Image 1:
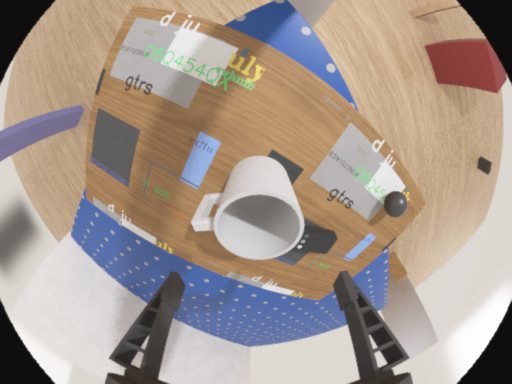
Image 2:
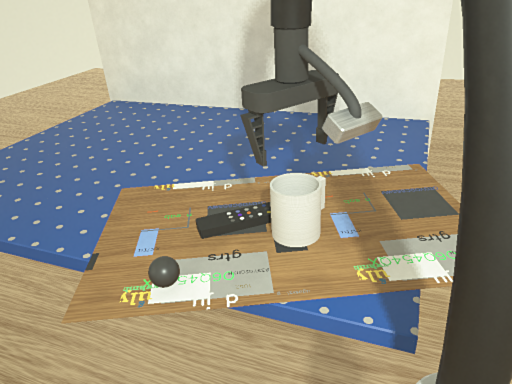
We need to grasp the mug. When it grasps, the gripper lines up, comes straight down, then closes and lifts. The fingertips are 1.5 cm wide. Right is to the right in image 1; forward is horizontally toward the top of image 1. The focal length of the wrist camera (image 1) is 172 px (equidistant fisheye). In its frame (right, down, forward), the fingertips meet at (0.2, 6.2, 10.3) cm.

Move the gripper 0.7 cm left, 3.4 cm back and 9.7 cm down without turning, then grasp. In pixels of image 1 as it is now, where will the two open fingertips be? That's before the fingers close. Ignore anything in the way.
(209, 228) and (297, 228)

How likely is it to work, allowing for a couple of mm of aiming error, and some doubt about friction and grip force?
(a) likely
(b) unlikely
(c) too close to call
b

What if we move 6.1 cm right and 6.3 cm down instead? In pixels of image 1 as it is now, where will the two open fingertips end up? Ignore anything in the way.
(265, 226) and (365, 221)

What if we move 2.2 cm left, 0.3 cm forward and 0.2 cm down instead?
(156, 269) and (307, 277)

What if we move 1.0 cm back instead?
(186, 286) and (331, 285)

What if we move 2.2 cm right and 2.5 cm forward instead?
(203, 260) and (374, 251)
